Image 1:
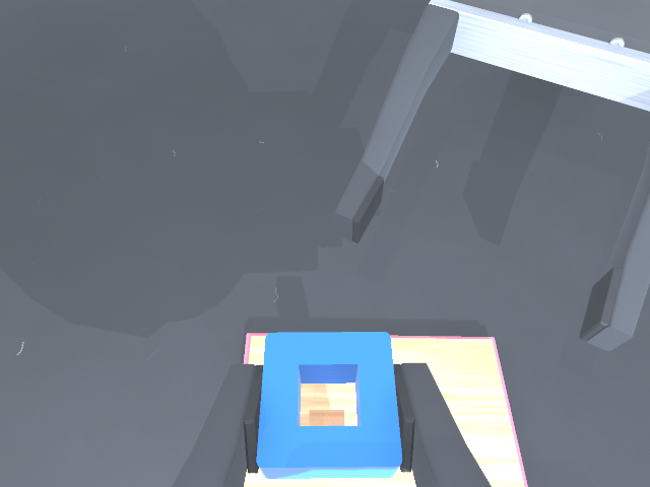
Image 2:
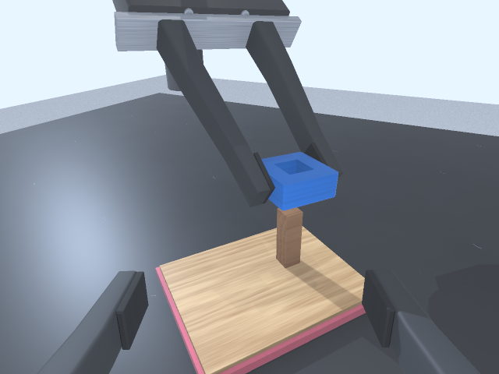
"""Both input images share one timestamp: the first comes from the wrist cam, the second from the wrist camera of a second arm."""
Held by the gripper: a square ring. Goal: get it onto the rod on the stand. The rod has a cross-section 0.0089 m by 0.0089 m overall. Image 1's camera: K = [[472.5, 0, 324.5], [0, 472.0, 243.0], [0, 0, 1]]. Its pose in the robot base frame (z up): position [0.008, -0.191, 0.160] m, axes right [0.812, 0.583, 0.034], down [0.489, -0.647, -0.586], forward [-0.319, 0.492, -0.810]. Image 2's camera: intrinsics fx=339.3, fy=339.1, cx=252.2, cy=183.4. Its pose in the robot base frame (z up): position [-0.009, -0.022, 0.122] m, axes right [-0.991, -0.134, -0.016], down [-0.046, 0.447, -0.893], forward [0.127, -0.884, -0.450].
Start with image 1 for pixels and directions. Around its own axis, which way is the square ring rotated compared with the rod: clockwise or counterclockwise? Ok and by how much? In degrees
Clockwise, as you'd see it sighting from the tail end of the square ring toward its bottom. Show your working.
Across its bottom, its midline runs from [266, 411] to [390, 410]
Matched to the rod, that would run from [266, 410] to [390, 411]
So it's rolled about 1° counterclockwise
Final answer: 1 degree counterclockwise
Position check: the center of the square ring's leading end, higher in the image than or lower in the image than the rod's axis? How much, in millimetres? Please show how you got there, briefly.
Bottom at [328, 410], rod at [326, 427]
Gap along the axis ≈ 11.2 mm
Pushed straight on, it lands at [326, 424]
Its miss has a component of 3.7 px up in the image
Scale that way ≈ 4.12 px/mm
Offset = 3.7 / 4.12 = 0.9 mm
Final answer: 0.9 mm higher
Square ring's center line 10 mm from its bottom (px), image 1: [328, 396]
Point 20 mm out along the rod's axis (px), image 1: [330, 403]
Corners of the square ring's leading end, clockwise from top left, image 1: [270, 353], [384, 352], [395, 478], [262, 479]
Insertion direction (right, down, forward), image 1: [-0.03, 0.59, 0.81]
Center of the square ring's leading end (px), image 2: [291, 190]
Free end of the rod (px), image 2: [289, 210]
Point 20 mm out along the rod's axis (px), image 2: [291, 172]
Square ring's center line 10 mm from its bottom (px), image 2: [293, 170]
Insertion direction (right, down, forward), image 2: [0.02, 0.89, 0.45]
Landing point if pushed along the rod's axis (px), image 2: [291, 211]
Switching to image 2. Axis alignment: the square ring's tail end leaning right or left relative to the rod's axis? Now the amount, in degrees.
2 degrees right
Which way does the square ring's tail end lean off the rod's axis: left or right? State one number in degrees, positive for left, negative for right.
-2
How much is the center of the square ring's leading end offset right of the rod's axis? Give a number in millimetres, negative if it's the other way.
+0.5
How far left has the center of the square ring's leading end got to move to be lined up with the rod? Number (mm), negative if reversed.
+0.5
